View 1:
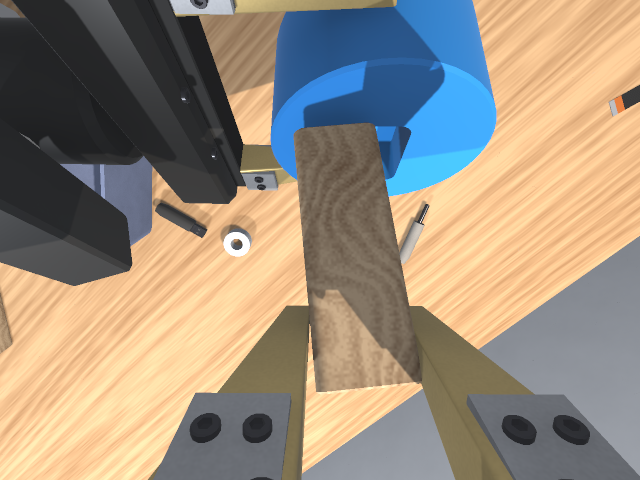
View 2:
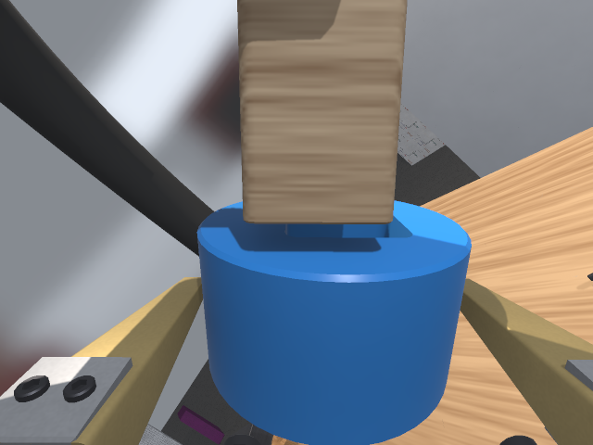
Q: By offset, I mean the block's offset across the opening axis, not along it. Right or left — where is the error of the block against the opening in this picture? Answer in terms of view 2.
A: Left

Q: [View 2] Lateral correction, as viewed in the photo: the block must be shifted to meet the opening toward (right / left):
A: Right

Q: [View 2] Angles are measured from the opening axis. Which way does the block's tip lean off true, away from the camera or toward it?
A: Toward

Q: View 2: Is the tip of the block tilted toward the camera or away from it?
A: toward

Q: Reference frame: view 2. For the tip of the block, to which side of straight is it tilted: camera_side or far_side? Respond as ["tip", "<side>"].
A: ["tip", "camera_side"]

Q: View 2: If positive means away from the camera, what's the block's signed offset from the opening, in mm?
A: -15 mm
